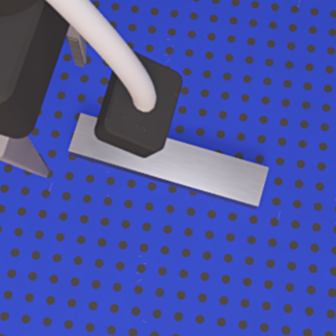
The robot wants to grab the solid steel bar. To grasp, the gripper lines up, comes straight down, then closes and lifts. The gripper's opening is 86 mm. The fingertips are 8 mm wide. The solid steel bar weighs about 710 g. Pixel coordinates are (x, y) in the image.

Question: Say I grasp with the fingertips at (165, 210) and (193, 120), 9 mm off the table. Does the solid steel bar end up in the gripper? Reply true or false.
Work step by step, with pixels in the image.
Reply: Way in: clear.
The fingers overlap it by 6 mm from their tips.
Width at the pads: 35 mm
Once gripped, the pads press on it head-on.
Weight: about 710 g
Center of mass: (168, 161), 11 mm horizontally from the middle of where it's gripped
The pads can hold that.
Answer: true
